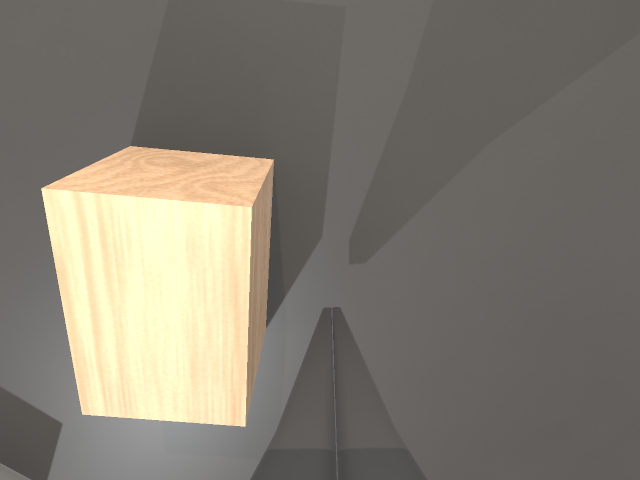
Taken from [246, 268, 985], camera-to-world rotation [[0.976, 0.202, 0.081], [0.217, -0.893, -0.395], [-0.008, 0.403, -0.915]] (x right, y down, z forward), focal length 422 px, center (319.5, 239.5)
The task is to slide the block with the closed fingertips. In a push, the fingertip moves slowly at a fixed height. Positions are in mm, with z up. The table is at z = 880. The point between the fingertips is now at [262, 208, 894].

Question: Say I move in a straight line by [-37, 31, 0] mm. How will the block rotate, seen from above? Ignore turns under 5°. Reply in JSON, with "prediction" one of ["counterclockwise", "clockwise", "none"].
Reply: {"prediction": "counterclockwise"}
